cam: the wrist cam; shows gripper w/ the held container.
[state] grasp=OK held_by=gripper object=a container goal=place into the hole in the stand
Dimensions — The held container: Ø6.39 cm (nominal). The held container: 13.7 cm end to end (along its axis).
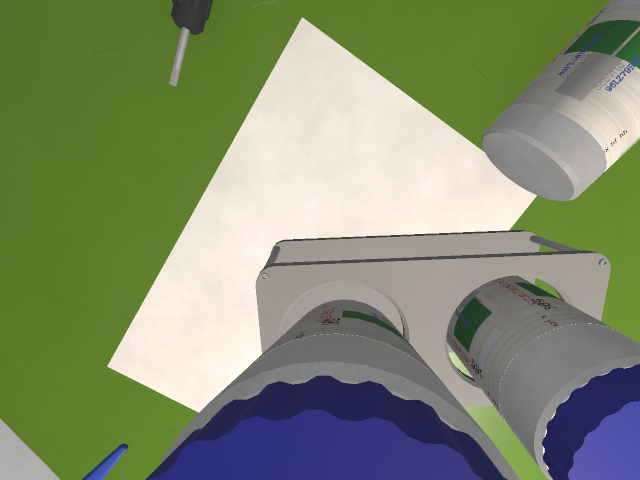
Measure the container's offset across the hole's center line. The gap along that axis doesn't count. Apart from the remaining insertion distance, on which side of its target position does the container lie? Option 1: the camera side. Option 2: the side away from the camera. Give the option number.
2
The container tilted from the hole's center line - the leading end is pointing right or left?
right
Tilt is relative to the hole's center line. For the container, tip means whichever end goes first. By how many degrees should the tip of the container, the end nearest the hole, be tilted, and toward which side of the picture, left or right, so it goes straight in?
3.2° to the left
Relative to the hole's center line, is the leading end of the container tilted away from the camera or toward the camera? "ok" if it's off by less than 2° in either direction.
away
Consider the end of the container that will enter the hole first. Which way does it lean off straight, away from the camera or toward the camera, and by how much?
Away from the camera, 20.6°
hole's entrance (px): [343, 342]
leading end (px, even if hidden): [345, 358]
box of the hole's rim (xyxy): [281, 284, 405, 395]
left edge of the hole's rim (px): [282, 351]
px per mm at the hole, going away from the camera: 1.5
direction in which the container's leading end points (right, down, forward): [0.10, 0.11, 0.99]
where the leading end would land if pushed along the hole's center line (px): [343, 345]
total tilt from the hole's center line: 20.9°
